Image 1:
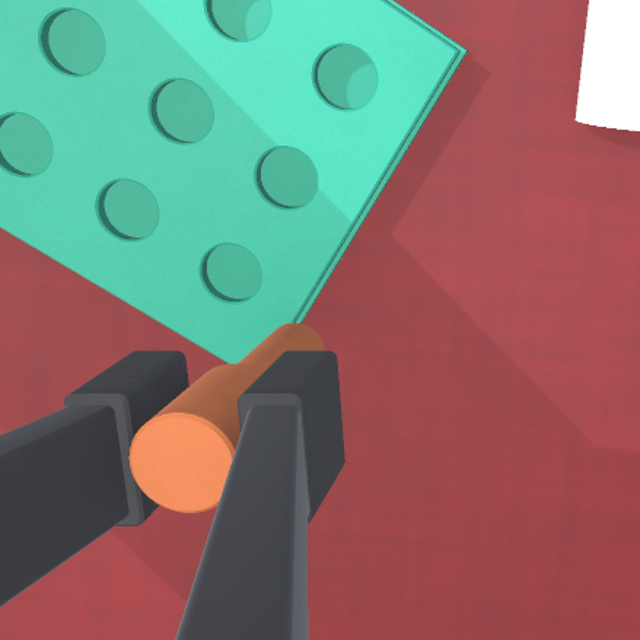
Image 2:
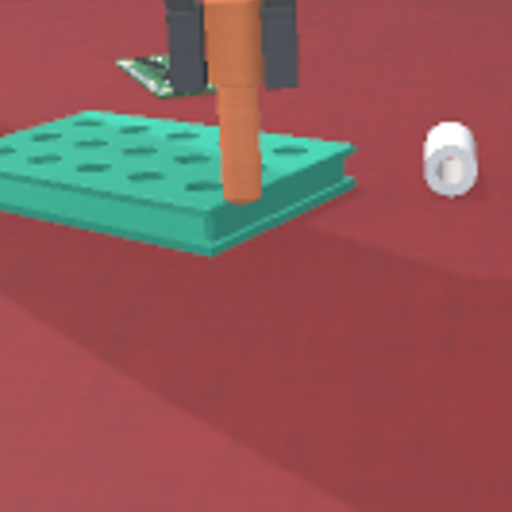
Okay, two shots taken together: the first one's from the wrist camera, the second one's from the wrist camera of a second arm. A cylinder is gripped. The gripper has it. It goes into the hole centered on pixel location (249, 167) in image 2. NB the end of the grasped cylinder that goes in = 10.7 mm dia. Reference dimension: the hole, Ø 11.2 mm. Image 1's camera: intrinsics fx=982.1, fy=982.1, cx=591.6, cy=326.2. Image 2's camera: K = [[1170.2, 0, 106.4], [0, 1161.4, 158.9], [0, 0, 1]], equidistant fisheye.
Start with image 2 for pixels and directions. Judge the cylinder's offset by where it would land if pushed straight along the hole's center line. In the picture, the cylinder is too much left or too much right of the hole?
Too much left

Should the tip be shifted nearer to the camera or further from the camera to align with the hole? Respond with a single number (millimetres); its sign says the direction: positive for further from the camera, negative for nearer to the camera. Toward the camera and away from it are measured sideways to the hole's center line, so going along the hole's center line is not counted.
+32.4

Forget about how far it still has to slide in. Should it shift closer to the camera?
No
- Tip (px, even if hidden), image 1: (298, 347)
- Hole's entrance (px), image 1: (286, 178)
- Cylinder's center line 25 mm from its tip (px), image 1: (255, 391)
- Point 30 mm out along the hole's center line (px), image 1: (227, 203)
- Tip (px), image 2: (243, 199)
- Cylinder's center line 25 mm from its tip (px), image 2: (238, 109)
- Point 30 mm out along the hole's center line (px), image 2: (244, 68)
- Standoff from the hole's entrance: 0.2 mm
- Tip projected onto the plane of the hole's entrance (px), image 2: (243, 200)
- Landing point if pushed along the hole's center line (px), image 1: (298, 347)
